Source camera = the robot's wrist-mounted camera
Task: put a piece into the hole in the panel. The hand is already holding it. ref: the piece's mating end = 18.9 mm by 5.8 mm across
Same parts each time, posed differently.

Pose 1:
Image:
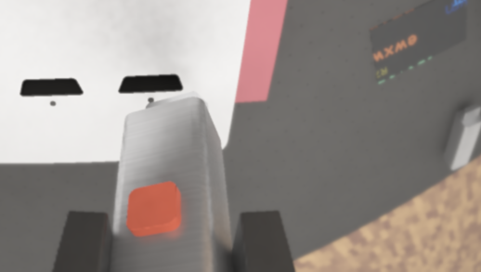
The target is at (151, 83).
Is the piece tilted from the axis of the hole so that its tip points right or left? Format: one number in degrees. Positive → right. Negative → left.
7

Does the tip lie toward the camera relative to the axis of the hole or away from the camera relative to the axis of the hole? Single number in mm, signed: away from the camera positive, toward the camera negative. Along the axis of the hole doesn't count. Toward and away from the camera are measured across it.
1

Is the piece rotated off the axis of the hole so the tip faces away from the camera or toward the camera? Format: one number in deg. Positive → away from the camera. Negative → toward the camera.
1

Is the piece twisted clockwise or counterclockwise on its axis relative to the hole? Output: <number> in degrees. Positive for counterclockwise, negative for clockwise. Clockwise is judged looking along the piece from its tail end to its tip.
22

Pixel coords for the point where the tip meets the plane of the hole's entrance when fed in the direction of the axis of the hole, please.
(169, 82)

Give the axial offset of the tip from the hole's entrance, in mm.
10 mm

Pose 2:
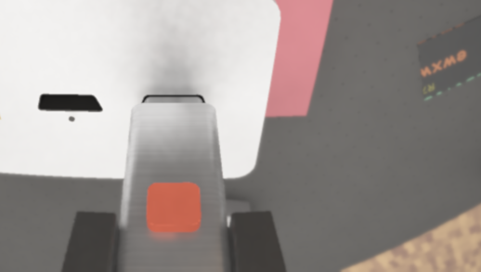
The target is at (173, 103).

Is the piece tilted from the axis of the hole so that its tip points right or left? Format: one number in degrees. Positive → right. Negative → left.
0

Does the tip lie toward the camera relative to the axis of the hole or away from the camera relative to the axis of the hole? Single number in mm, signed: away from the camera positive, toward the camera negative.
0

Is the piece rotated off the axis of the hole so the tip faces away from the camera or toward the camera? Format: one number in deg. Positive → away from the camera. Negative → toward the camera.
0

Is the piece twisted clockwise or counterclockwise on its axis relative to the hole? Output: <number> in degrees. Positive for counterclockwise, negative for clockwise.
0

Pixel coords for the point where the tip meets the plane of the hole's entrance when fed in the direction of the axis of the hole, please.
(173, 103)

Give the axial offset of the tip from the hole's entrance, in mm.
0 mm

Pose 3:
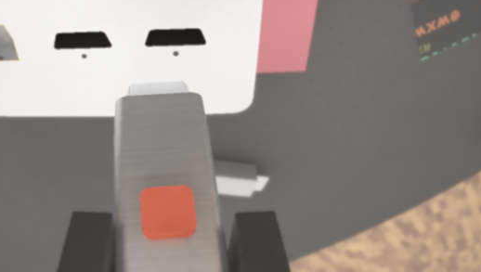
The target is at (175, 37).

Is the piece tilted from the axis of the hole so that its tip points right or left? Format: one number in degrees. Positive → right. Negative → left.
-4

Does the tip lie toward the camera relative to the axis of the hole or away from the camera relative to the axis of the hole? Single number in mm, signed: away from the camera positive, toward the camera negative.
1

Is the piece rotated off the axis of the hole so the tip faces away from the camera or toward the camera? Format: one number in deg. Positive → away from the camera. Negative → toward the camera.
-6

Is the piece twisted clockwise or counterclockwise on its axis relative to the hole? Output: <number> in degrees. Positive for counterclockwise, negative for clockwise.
-1

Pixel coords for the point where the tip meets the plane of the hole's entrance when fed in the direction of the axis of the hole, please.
(159, 39)

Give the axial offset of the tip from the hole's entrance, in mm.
24 mm

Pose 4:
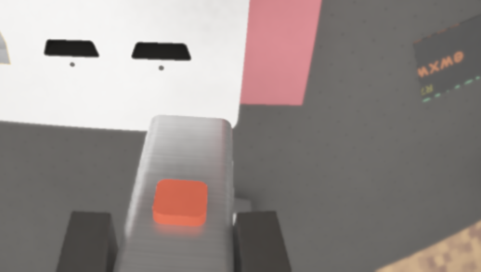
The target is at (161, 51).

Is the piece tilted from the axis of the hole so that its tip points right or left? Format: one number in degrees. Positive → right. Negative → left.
2

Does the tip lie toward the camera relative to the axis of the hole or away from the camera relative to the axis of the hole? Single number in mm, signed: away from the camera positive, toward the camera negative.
10

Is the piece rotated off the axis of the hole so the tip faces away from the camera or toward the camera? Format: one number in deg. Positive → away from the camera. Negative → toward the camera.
5

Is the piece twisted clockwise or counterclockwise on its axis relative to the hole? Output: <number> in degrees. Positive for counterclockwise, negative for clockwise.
0

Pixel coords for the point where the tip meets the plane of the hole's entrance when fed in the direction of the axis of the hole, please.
(194, 80)

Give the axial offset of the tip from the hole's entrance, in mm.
23 mm

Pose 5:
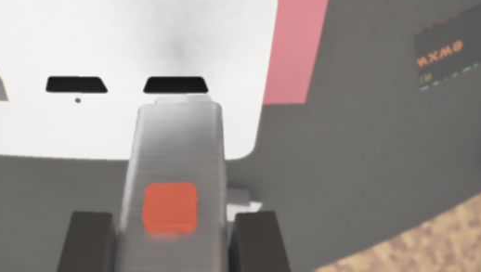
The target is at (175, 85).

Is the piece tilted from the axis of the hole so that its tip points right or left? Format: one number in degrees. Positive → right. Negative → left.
3

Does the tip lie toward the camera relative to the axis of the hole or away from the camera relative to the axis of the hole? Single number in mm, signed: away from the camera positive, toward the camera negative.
0

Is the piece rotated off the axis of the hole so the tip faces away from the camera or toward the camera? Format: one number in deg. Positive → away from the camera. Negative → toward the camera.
0

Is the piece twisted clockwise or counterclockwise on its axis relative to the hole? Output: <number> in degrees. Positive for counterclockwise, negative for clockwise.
6

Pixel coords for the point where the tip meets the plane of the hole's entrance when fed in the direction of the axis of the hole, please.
(183, 84)

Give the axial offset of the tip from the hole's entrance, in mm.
8 mm

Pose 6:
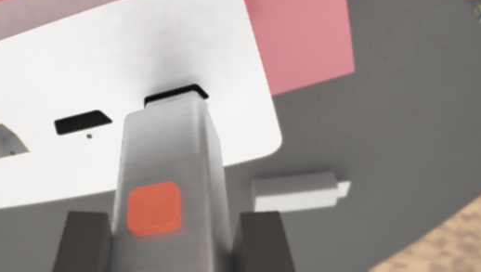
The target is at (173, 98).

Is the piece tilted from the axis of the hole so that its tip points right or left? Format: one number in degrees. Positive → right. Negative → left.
0

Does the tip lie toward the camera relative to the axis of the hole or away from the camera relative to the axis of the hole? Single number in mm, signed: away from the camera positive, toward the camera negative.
0

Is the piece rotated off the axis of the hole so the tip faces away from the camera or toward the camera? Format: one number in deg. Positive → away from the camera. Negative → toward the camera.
0

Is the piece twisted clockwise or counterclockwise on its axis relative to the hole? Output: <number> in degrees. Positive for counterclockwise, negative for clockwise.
0

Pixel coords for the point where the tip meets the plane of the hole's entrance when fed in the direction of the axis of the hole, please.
(173, 98)

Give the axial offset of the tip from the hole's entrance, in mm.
2 mm

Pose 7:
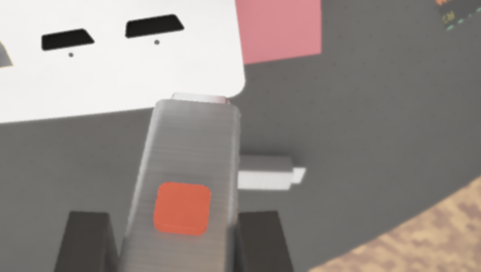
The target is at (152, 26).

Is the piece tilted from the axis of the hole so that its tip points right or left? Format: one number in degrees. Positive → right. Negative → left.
6

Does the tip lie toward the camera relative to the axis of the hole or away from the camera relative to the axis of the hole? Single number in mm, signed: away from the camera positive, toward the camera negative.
7

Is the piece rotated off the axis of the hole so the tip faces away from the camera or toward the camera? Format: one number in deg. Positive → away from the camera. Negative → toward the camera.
-2

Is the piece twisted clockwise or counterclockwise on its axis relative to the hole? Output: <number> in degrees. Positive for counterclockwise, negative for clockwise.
-11

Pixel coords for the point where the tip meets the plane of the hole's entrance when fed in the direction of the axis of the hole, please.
(198, 46)

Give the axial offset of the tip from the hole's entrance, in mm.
27 mm

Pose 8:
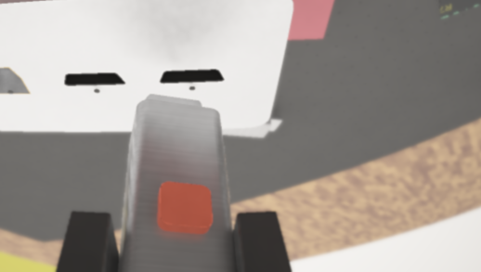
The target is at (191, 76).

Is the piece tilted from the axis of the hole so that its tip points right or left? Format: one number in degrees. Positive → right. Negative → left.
-1

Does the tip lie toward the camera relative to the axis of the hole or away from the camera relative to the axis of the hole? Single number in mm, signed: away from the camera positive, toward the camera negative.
-2

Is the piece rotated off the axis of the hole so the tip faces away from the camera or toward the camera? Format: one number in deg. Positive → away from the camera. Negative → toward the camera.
17

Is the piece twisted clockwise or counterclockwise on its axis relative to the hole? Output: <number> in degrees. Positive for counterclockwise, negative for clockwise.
-15

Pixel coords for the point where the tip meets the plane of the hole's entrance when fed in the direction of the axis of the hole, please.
(173, 73)

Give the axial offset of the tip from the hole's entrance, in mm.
11 mm
